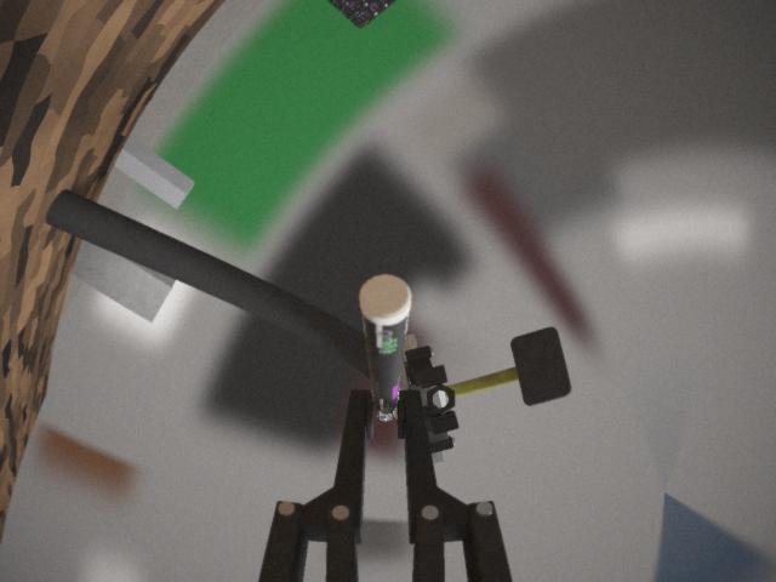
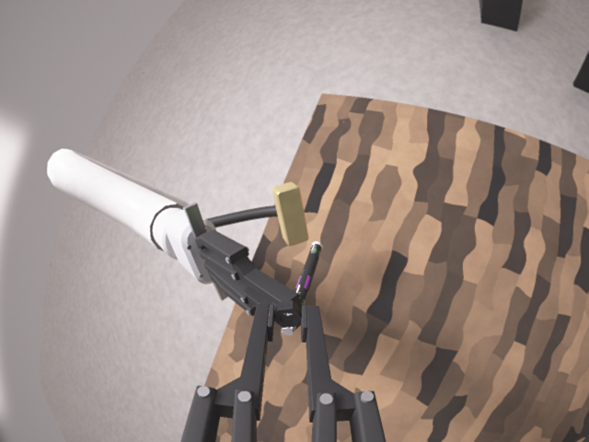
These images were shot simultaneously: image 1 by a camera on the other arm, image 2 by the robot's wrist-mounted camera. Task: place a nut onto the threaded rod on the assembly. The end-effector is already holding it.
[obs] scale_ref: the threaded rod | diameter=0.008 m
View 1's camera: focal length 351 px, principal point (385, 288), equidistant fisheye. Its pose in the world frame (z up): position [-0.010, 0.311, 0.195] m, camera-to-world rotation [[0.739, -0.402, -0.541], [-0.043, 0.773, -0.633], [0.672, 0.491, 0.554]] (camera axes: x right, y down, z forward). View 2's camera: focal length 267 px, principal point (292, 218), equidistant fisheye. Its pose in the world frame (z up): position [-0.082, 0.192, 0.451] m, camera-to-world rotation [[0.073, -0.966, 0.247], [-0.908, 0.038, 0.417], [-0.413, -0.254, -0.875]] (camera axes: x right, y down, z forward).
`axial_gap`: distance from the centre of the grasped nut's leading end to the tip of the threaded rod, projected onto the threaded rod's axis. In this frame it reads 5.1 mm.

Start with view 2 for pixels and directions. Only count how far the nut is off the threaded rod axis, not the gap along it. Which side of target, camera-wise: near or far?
Near.
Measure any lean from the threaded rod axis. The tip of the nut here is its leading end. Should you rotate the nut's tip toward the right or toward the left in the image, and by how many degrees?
Toward the right, 13°
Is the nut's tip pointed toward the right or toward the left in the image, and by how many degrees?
Toward the left, 13°
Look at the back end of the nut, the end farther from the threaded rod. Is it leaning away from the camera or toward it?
Toward it
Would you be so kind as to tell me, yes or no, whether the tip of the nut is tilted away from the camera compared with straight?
Yes
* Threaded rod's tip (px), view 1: (385, 412)
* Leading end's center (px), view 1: (441, 399)
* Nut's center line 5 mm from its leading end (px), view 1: (440, 399)
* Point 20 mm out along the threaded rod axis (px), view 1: (385, 421)
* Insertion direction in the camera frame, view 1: [0.00, -0.55, -0.84]
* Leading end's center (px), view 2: (287, 309)
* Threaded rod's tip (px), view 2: (287, 331)
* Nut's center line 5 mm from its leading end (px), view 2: (287, 316)
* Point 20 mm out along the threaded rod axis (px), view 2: (277, 358)
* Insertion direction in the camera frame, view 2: [0.26, -0.46, 0.85]
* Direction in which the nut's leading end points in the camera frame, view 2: [0.01, -0.40, 0.92]
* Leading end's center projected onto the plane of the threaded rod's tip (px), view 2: (290, 302)
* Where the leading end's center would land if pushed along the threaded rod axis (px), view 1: (443, 396)
